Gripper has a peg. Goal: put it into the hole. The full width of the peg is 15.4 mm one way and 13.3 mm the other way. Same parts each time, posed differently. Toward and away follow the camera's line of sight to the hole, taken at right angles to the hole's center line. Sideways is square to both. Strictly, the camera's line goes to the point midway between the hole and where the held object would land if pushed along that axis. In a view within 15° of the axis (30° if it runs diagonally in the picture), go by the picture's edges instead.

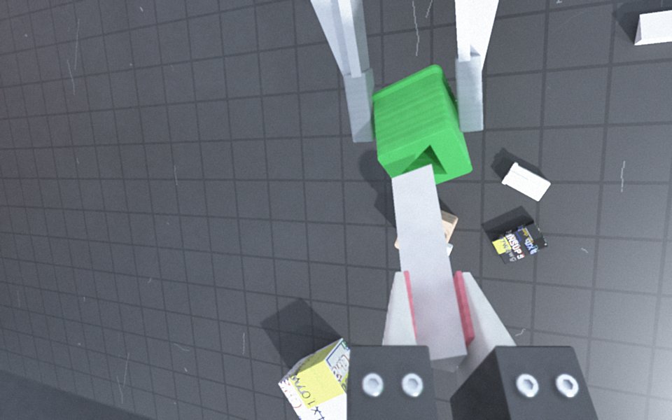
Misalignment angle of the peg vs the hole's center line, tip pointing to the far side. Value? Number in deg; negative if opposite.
0.0
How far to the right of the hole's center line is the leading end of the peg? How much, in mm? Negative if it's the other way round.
-4.5
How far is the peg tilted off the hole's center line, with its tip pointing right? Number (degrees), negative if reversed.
0.0
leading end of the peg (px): (415,178)
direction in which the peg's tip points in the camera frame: [0.00, -0.79, 0.61]

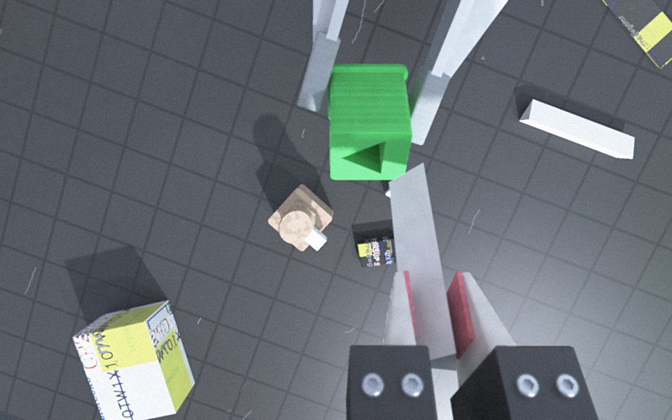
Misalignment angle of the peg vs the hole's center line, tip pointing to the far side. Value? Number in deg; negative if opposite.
3.0
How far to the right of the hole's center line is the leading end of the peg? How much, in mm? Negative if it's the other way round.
15.5
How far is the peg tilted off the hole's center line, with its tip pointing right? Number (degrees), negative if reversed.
-0.6
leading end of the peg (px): (412,178)
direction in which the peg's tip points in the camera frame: [0.00, -0.79, 0.61]

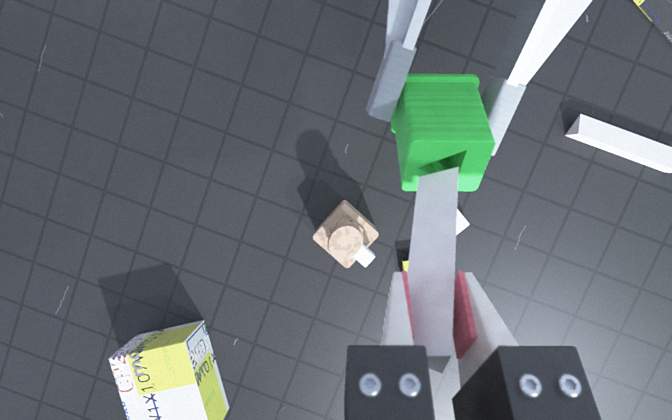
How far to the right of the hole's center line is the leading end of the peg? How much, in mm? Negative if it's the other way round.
-2.1
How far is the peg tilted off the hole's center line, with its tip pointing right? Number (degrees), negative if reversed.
10.9
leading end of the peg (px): (442,179)
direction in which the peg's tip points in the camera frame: [0.20, -0.78, 0.59]

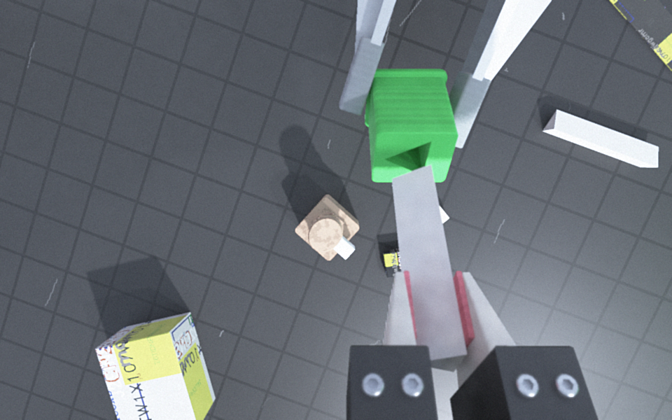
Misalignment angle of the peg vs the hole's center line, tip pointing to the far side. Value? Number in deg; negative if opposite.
0.0
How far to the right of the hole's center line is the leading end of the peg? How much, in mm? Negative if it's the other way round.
0.0
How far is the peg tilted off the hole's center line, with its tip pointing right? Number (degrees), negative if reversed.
0.0
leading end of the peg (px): (415,178)
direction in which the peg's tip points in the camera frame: [0.00, -0.79, 0.61]

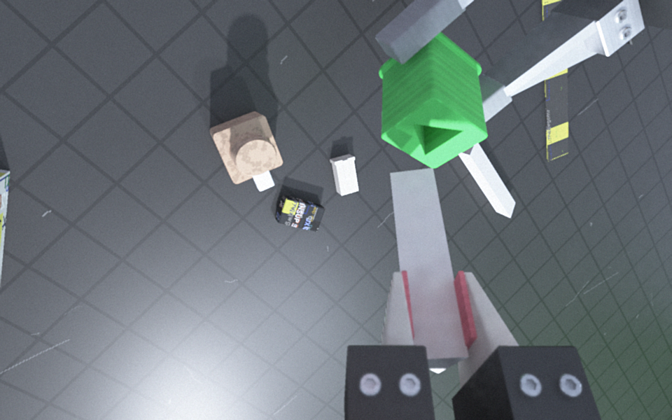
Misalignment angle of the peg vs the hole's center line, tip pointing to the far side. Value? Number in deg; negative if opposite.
5.3
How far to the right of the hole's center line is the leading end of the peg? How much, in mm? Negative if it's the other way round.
-8.6
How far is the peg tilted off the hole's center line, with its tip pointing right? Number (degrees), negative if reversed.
-5.0
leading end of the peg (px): (411,178)
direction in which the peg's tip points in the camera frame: [0.00, -0.79, 0.61]

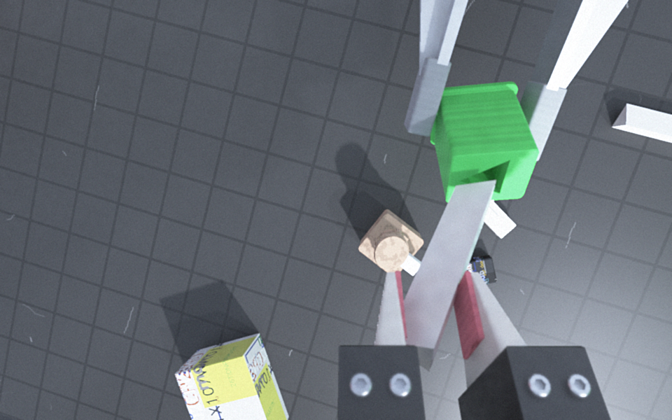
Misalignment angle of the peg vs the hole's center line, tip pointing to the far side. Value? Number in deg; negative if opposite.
14.2
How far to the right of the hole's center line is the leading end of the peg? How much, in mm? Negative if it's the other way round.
-4.6
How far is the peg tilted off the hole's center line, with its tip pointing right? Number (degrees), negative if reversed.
23.3
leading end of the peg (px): (479,192)
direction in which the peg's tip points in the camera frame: [0.46, -0.68, 0.57]

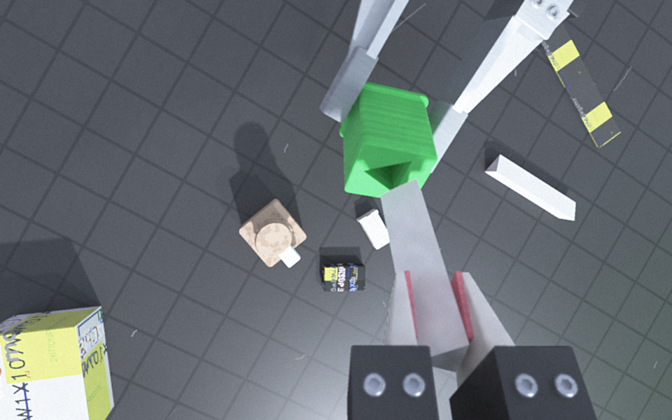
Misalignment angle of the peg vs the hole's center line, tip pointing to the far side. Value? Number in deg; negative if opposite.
6.7
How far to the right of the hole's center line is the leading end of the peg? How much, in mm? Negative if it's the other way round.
4.1
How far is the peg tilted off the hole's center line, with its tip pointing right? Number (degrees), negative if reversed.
-4.0
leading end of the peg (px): (403,194)
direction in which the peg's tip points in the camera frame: [-0.05, -0.68, 0.73]

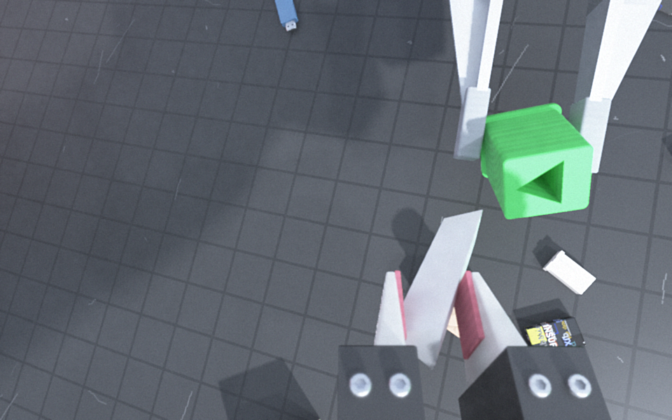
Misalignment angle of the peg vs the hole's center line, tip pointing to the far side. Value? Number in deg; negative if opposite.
15.8
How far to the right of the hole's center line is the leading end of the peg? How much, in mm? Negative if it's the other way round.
-31.5
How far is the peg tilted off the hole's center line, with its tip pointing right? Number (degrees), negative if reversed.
14.7
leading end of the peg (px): (466,224)
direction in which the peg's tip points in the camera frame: [0.43, -0.44, 0.79]
